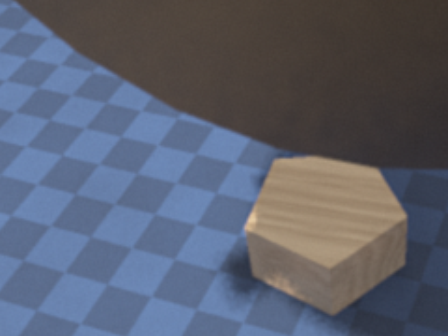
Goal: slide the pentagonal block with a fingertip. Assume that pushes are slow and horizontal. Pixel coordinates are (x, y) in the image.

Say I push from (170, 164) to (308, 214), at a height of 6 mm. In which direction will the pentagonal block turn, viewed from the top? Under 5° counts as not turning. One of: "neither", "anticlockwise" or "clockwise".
clockwise
